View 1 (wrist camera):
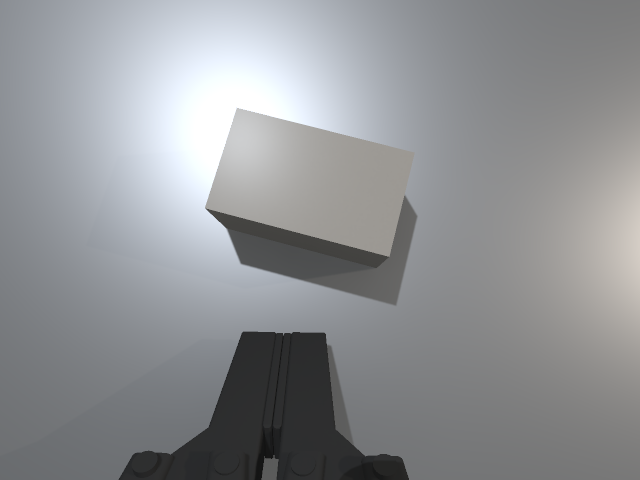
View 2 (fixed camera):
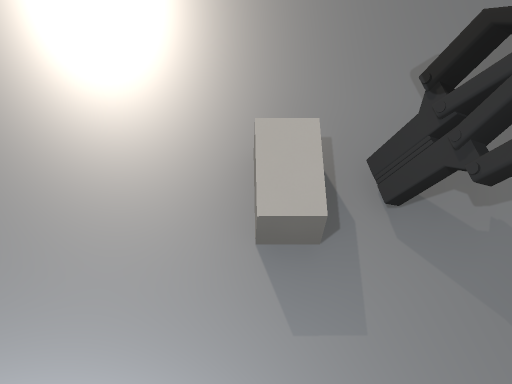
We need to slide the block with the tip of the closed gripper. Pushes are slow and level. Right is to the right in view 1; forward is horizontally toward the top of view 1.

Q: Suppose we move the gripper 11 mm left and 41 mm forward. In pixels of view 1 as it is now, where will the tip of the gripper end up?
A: (248, 201)

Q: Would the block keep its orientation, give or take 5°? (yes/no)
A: no
